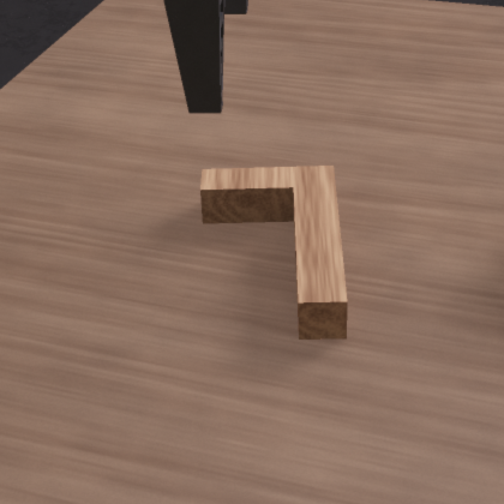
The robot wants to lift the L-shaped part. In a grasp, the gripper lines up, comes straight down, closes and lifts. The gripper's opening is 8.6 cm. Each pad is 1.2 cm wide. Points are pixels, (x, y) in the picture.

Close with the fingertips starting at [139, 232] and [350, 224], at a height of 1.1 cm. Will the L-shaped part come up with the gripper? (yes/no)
yes
